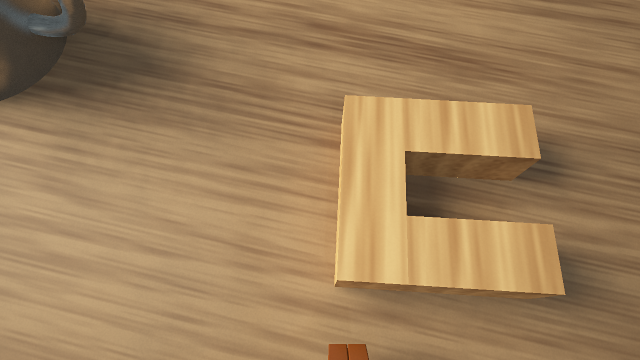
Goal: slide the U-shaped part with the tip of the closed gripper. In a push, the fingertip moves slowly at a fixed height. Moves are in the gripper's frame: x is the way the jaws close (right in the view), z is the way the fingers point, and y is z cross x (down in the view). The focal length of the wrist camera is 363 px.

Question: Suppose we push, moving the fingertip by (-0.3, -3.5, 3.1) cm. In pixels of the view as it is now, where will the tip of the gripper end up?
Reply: (335, 230)

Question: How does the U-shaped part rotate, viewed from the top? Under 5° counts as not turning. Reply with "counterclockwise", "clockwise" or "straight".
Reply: clockwise

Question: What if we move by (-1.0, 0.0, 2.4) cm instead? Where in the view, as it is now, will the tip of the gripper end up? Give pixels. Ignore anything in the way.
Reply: (318, 311)
